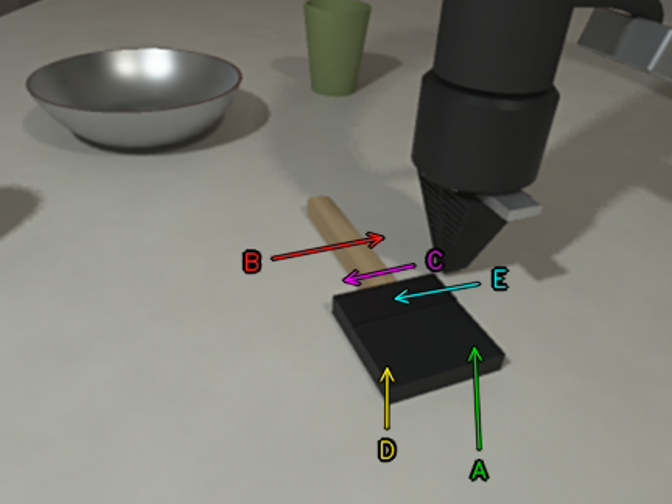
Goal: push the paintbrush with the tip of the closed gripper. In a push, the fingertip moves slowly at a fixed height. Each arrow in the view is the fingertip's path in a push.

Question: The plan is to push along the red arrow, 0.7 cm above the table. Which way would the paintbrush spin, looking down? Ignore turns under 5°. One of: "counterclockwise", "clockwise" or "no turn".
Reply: clockwise
